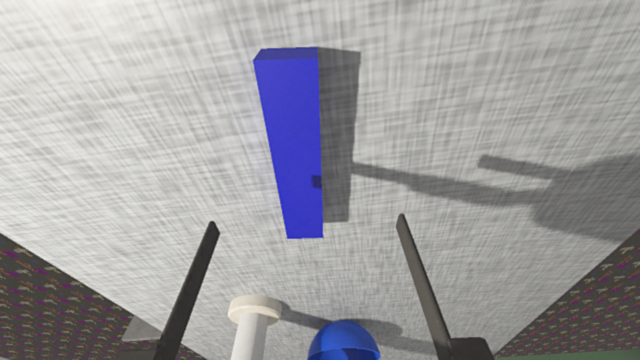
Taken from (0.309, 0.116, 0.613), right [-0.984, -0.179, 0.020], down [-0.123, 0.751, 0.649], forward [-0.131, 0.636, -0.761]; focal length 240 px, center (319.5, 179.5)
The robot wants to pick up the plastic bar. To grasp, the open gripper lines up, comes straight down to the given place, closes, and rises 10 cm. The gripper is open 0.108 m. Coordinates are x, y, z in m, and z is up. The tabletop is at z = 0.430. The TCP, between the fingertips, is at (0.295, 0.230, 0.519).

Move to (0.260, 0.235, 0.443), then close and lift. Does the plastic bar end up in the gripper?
No

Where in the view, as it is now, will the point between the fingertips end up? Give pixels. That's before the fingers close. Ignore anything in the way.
(346, 162)
